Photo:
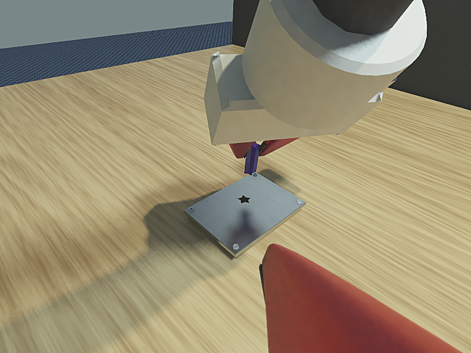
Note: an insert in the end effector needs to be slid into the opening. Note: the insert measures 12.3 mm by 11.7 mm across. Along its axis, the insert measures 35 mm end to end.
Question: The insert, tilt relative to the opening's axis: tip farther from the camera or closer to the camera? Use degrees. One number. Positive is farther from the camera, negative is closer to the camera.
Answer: 9
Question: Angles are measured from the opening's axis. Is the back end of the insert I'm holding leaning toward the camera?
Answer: Yes.
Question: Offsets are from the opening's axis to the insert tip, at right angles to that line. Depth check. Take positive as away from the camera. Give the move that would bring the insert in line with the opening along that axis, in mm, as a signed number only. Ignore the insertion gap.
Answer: -12.7
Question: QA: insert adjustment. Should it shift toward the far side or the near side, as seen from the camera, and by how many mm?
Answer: Near side, 12.7 mm
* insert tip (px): x=249, y=171
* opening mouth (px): x=244, y=199
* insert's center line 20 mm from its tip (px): x=251, y=156
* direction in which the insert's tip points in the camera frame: [-0.07, 0.71, 0.70]
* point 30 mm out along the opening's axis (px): x=246, y=175
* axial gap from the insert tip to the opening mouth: 25.5 mm
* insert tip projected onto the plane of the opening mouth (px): x=247, y=191
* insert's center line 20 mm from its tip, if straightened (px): x=251, y=154
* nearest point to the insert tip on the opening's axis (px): x=246, y=179
